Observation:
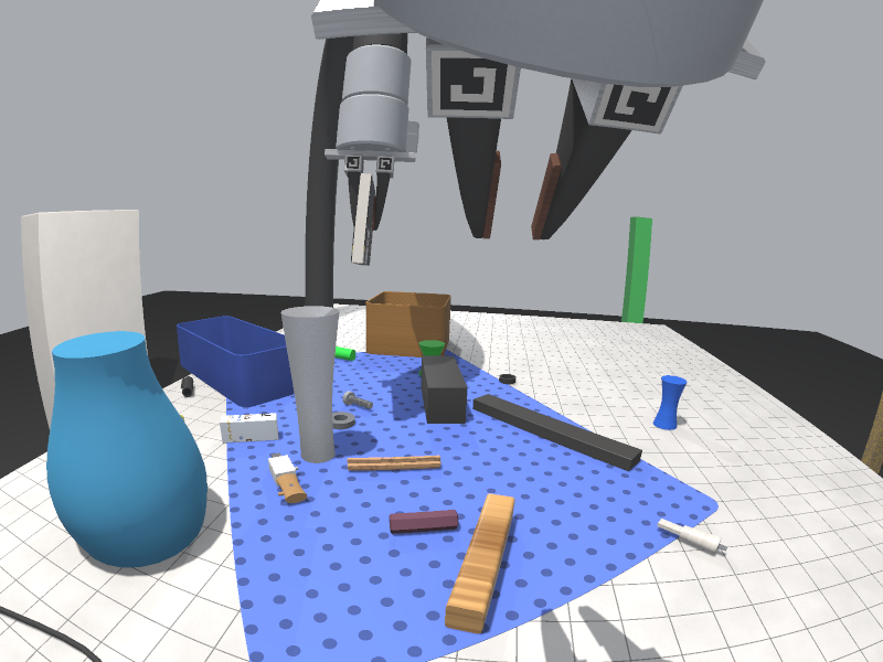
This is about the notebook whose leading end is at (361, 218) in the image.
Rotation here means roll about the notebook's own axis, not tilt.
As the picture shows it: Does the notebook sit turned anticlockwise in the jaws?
No
